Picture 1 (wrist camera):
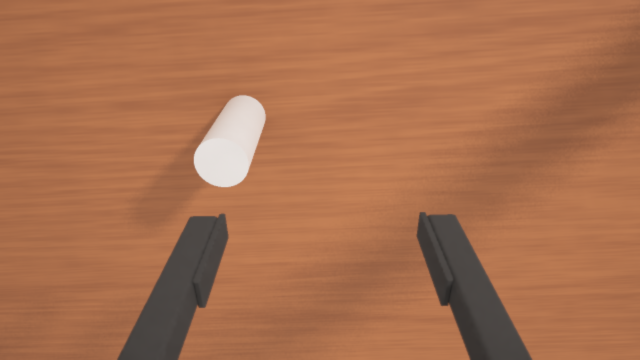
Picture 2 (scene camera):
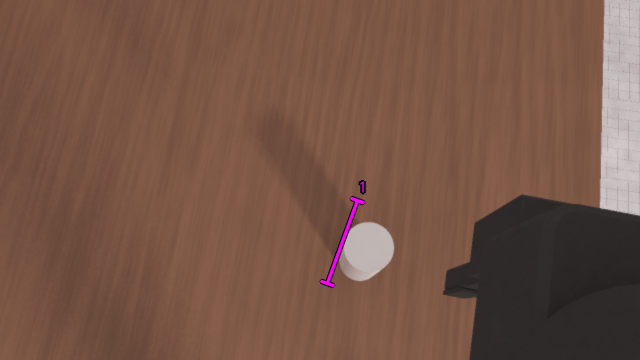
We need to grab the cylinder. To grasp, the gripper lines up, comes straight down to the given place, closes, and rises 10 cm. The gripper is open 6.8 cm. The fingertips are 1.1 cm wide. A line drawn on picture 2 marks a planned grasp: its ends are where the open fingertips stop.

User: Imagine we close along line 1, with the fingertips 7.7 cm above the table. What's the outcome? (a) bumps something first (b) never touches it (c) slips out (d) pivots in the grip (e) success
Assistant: c
